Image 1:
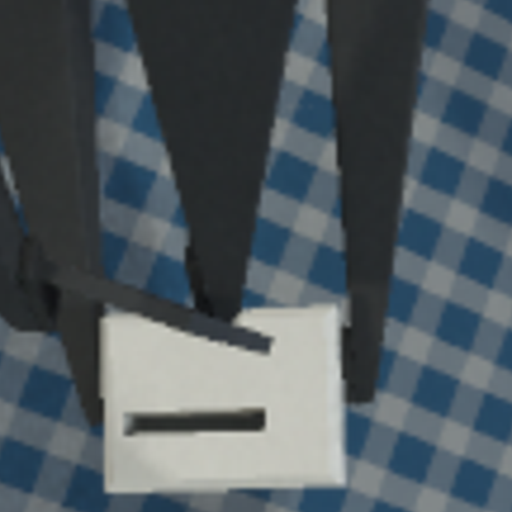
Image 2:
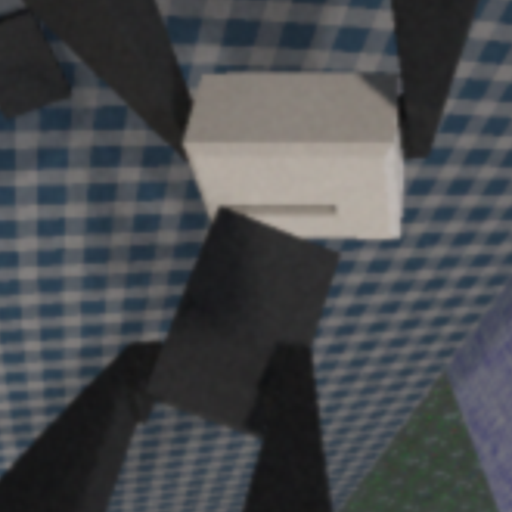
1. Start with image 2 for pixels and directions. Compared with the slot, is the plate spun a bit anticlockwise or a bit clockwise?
clockwise
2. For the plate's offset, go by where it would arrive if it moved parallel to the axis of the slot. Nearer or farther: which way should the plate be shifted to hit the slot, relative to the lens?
Farther
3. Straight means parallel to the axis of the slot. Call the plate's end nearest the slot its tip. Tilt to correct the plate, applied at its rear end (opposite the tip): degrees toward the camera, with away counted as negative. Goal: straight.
4°
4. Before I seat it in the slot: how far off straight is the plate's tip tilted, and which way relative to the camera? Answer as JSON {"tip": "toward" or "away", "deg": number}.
{"tip": "toward", "deg": 4}
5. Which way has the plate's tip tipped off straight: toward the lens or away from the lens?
Toward the lens, by 4°.
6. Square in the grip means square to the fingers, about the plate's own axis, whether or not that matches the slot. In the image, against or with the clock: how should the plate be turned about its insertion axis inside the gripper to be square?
against the clock
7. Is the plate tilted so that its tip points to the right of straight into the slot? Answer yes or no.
yes
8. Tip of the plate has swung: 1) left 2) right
2
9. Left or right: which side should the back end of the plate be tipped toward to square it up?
Right
